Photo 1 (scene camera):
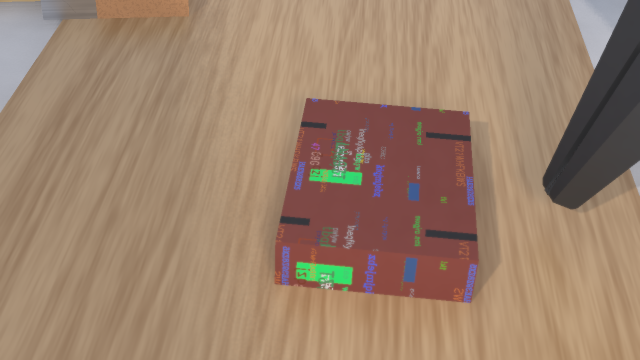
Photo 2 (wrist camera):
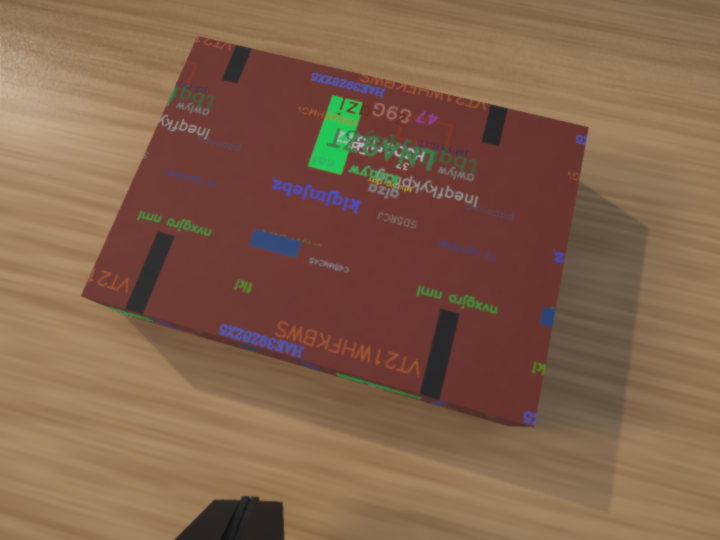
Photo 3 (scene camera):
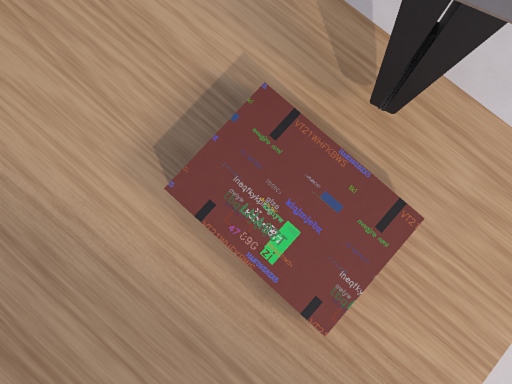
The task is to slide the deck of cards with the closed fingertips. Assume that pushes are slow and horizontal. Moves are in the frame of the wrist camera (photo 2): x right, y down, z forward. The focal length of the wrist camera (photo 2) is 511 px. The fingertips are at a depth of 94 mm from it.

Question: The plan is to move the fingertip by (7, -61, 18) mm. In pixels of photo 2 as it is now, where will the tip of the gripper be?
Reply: (298, 203)

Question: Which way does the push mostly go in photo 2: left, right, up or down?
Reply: up

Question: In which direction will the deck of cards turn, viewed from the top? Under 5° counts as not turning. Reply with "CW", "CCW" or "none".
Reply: CW

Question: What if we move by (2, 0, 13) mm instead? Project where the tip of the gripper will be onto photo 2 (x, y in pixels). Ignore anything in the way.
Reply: (273, 490)
